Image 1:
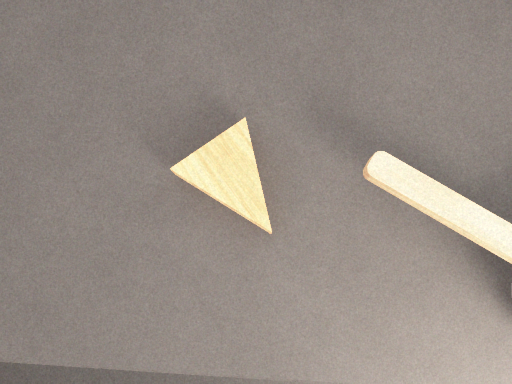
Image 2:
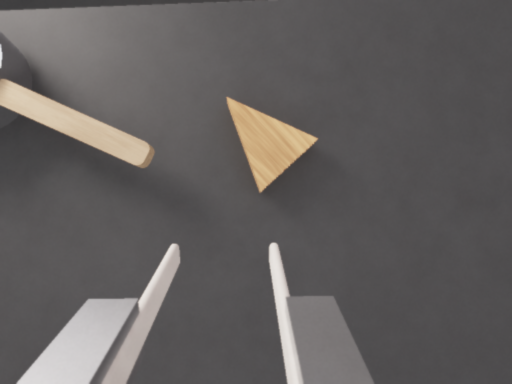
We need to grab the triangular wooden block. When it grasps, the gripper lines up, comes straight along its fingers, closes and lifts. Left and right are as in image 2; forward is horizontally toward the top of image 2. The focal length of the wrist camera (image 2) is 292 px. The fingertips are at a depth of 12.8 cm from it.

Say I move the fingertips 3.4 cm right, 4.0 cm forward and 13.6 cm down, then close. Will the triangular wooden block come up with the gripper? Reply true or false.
false

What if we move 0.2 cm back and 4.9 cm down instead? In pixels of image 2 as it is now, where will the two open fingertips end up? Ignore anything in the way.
(198, 246) and (263, 245)

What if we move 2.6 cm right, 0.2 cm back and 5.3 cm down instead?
(242, 245) and (304, 244)

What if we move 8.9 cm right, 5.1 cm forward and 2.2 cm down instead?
(360, 150) and (431, 150)

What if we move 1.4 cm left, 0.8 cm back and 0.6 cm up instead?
(142, 274) and (236, 273)
